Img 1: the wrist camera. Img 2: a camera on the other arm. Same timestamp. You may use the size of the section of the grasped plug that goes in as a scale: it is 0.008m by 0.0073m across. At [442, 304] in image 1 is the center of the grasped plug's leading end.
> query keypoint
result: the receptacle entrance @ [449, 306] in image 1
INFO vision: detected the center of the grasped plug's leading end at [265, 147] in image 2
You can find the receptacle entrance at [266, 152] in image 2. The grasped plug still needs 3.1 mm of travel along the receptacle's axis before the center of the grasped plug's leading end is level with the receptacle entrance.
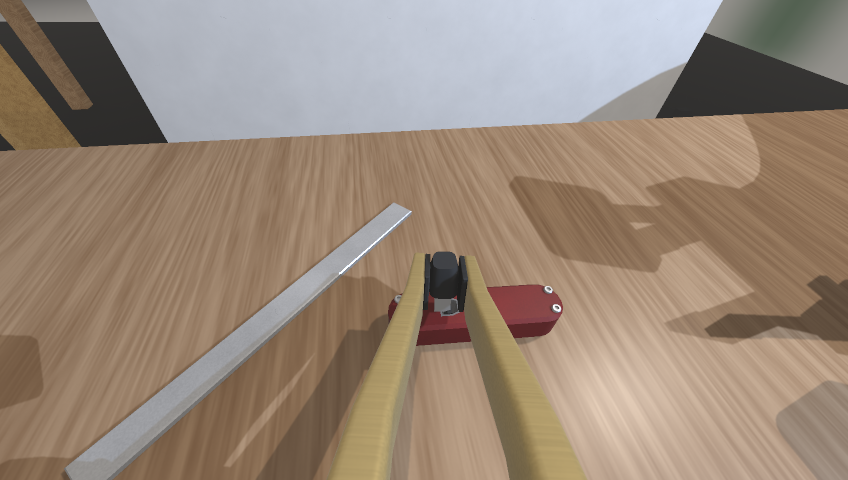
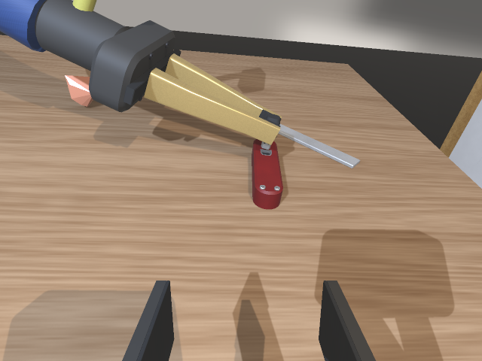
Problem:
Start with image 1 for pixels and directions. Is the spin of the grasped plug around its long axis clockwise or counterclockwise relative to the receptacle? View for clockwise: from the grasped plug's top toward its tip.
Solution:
Clockwise
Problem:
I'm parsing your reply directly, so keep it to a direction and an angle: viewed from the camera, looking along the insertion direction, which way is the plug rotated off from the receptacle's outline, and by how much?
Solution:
clockwise 8.1°
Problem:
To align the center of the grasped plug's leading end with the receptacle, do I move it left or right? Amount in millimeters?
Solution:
Right, 3.4 mm
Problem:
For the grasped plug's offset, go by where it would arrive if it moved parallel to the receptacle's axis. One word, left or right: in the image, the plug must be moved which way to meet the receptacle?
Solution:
right
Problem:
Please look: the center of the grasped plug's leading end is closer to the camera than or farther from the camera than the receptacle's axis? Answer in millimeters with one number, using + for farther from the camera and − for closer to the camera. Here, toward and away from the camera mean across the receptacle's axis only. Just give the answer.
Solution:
-1.9
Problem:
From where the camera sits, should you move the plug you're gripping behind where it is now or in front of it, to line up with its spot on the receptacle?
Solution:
Behind
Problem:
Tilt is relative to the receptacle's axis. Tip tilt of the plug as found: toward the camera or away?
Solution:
As found, the tip is tilted 4.7° toward the camera.
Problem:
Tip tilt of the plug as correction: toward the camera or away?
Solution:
As correction, the tip should be tilted 4.7° away from the camera.
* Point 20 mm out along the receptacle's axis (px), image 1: [453, 280]
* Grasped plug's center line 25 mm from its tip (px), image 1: [444, 267]
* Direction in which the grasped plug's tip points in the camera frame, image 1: [0.00, 0.76, 0.65]
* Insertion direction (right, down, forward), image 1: [-0.04, 0.69, 0.72]
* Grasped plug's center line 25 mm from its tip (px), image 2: [272, 120]
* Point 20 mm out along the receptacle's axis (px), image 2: [269, 131]
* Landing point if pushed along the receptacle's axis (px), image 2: [265, 150]
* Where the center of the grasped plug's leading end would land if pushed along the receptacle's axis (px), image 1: [441, 308]
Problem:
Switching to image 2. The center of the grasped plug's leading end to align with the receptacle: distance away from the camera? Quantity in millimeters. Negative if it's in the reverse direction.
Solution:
-3.6
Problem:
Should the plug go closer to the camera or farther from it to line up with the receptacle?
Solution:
Closer
